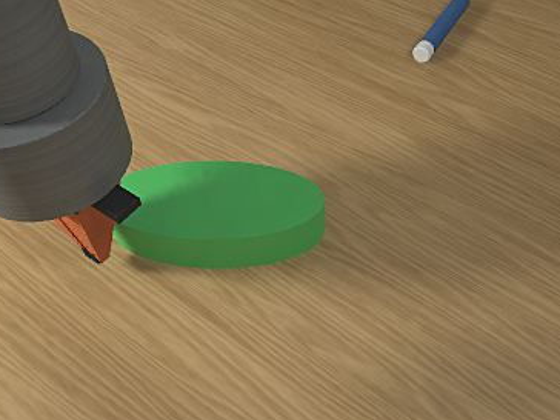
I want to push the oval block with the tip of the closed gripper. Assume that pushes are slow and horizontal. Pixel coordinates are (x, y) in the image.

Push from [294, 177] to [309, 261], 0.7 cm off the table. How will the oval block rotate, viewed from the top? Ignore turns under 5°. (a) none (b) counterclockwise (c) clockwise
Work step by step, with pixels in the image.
In the image, it goes mostly down.
The center of mass is at [214, 213]. Projected to the push's height, it's at [216, 222].
The push's line passes right of the center of mass.
Pushing down, right of the center of mass, turns it clockwise.
Answer: c
